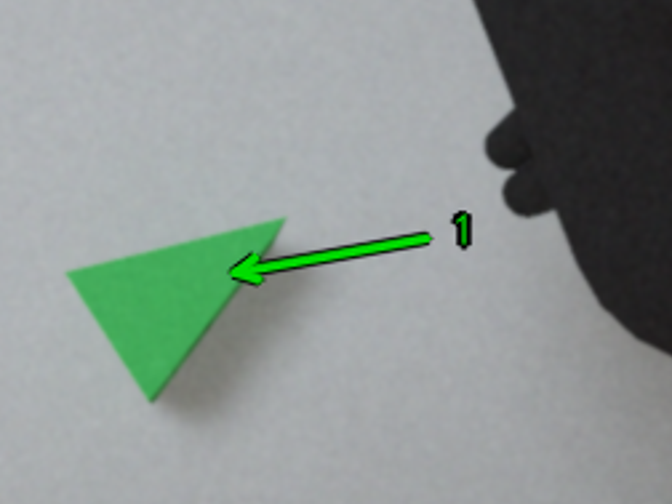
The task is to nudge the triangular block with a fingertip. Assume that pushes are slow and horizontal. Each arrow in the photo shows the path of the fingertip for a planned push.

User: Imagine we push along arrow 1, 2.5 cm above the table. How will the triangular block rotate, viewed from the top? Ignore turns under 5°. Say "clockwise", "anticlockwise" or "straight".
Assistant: anticlockwise
